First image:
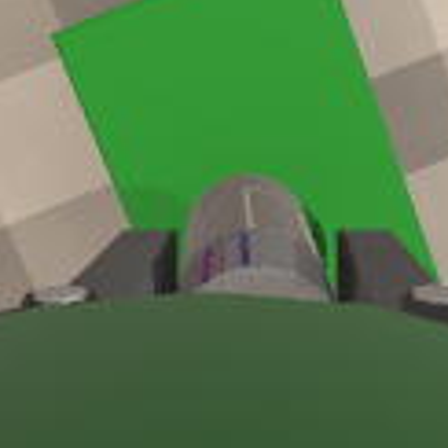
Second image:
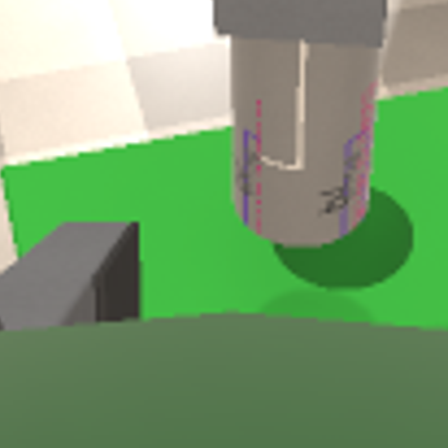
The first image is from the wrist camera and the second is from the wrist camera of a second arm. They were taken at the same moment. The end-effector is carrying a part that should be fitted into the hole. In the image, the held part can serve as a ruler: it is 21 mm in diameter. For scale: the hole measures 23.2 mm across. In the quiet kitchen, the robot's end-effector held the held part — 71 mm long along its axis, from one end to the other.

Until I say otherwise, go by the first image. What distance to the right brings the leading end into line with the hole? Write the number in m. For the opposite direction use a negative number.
0.0035

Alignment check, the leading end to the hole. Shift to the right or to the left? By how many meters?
0.0035 m right

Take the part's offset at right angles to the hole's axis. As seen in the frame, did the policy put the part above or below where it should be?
Above

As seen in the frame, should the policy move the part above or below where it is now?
Below

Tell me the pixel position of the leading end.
(247, 232)

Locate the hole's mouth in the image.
(266, 255)

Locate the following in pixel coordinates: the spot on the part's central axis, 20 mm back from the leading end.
(249, 257)

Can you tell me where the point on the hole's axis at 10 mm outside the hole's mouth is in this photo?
(267, 266)

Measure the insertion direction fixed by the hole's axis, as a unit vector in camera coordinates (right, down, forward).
[-0.01, -0.25, 0.97]

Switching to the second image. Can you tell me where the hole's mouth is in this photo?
(342, 234)

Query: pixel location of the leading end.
(300, 197)

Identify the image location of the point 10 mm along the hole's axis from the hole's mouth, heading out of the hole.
(344, 192)

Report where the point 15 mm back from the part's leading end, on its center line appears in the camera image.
(303, 127)

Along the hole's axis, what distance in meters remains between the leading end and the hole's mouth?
0.0118 m

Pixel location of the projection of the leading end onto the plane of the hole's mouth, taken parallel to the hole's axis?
(300, 247)

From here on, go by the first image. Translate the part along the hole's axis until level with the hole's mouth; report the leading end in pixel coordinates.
(247, 220)
